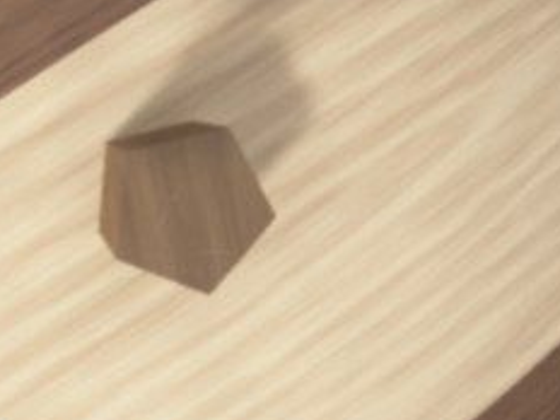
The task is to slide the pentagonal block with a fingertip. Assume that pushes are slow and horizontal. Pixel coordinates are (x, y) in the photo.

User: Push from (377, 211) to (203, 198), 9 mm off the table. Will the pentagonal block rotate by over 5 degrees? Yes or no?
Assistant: No
